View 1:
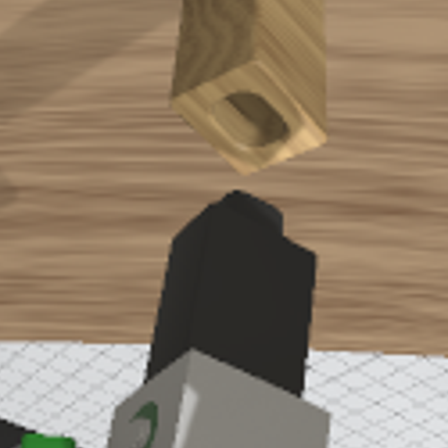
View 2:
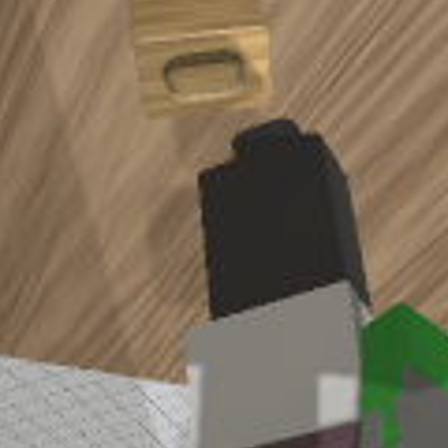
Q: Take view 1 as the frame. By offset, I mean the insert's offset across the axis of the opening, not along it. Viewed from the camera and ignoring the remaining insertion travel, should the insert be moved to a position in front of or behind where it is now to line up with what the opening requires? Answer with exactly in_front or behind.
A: in_front
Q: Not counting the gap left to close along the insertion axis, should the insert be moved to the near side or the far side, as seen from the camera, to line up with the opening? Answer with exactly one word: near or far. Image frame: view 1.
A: near
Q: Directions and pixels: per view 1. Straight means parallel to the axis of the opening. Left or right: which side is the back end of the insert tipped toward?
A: Left
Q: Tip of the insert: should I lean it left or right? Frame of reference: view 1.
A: Left.
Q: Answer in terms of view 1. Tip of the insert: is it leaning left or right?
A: Right.
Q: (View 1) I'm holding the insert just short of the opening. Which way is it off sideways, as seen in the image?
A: Right.
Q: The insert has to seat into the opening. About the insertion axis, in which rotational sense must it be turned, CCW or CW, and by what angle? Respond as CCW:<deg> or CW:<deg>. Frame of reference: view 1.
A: CW:22
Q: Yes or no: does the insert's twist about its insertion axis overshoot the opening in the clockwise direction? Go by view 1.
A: No
